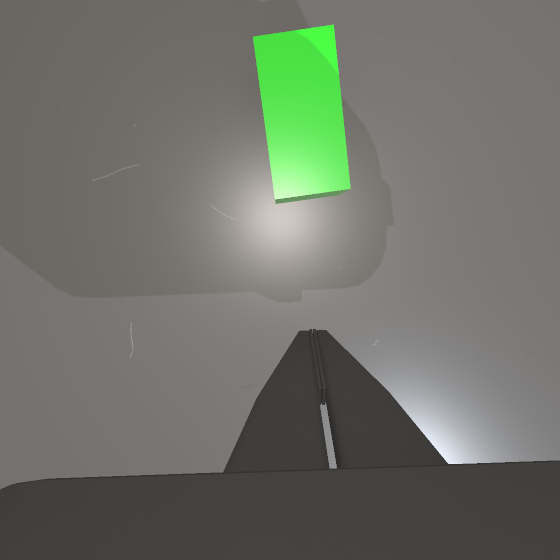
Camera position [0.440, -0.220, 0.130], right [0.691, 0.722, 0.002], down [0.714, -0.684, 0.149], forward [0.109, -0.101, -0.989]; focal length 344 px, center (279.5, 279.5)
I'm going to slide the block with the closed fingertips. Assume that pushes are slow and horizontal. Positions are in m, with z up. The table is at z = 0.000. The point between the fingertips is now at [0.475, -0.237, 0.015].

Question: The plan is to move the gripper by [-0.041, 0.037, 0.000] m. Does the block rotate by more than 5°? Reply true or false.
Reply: false

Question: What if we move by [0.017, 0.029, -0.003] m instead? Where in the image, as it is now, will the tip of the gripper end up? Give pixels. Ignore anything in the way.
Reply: [404, 310]

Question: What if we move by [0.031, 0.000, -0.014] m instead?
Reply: [361, 379]

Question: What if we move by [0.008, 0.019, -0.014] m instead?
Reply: [357, 306]

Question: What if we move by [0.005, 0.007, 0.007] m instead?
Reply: [340, 341]

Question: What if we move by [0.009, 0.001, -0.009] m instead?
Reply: [328, 344]
